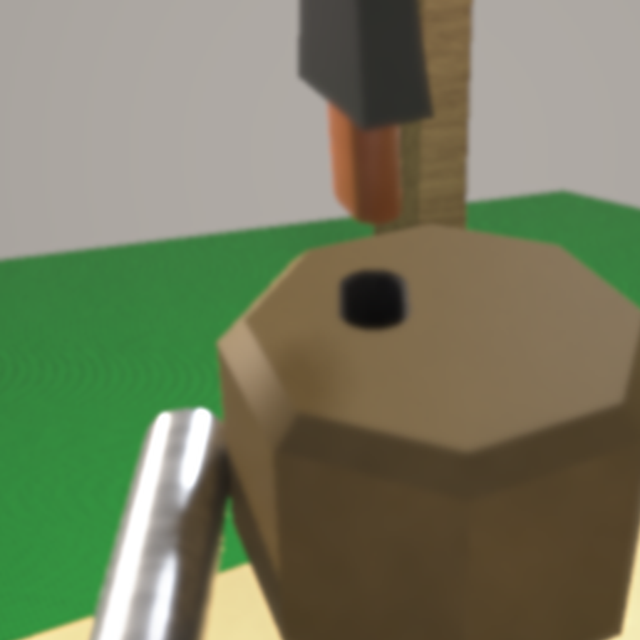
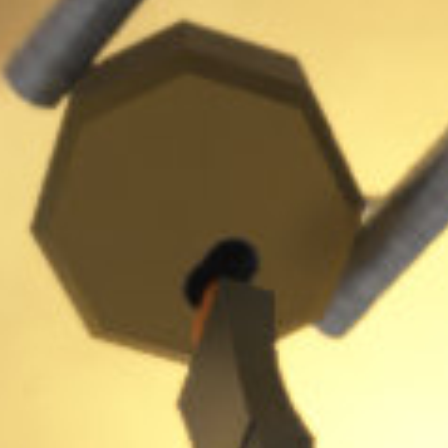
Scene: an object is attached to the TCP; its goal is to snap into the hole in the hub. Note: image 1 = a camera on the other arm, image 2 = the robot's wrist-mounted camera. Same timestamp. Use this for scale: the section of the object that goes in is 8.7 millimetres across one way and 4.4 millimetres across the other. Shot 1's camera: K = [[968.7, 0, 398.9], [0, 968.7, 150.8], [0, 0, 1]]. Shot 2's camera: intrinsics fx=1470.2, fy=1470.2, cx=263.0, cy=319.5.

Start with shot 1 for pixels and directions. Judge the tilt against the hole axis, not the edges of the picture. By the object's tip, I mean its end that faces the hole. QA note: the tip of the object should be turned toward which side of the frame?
Left
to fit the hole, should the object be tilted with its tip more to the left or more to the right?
left
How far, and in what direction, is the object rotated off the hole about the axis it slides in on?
22 degrees counterclockwise
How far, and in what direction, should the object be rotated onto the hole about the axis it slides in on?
22 degrees clockwise
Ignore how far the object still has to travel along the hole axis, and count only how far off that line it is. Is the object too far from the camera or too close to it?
Too far from the camera, by 2 mm.
